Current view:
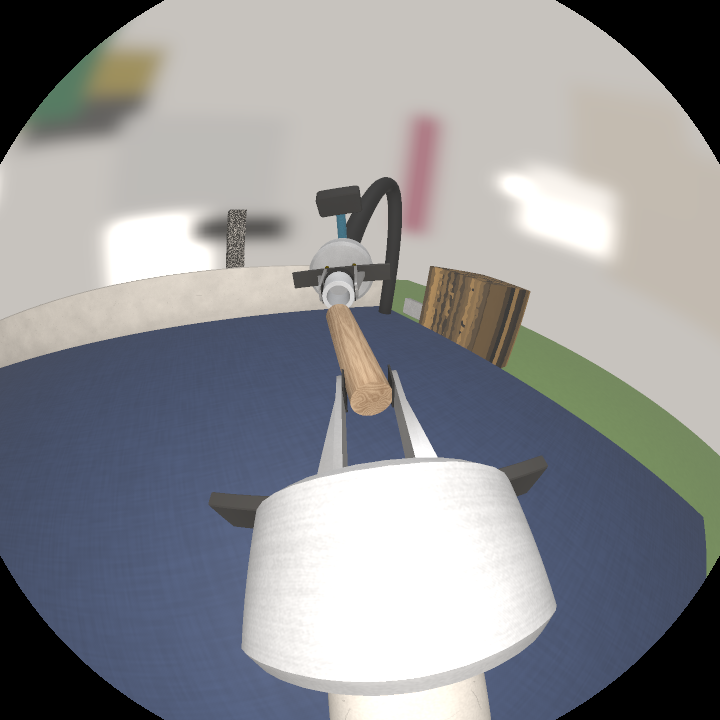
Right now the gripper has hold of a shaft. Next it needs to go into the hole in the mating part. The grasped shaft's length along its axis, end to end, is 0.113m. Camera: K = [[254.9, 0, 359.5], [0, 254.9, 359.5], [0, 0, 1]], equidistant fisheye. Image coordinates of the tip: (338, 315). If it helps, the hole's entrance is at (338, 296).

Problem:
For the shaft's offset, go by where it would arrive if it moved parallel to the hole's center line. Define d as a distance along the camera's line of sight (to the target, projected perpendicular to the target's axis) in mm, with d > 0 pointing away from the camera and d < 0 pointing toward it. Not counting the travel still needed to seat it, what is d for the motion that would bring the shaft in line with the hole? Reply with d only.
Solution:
-8
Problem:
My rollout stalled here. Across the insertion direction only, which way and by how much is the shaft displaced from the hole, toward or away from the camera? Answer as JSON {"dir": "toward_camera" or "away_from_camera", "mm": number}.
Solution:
{"dir": "away_from_camera", "mm": 8}
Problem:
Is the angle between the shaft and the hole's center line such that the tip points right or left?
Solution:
left
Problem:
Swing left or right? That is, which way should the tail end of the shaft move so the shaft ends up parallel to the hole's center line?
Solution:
left
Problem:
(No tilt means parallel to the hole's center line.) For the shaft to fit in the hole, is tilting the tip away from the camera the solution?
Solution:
No
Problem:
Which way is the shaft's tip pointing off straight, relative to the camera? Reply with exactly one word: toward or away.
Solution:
away
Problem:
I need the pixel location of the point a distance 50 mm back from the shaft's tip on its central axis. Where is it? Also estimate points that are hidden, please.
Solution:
(349, 341)
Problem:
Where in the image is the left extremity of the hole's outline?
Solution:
(326, 296)
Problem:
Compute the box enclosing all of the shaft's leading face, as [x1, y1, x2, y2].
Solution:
[326, 303, 351, 327]
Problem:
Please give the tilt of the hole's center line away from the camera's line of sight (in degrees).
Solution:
19 deg
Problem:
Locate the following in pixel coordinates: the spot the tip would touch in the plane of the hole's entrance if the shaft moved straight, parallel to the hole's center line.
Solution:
(339, 304)
